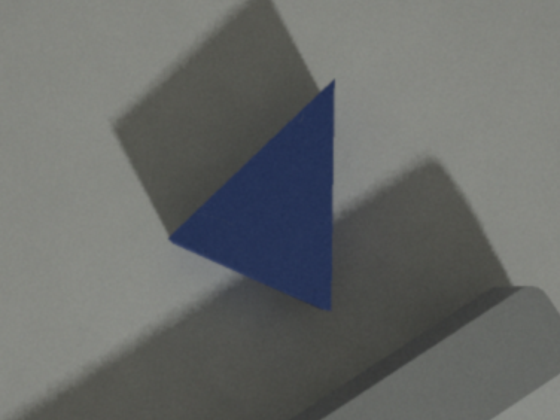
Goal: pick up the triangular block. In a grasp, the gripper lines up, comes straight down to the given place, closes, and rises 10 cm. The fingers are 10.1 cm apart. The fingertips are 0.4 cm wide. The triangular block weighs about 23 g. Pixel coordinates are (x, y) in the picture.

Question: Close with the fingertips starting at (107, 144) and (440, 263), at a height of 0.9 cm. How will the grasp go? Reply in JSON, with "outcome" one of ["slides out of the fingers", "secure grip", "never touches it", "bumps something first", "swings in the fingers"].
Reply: {"outcome": "secure grip"}
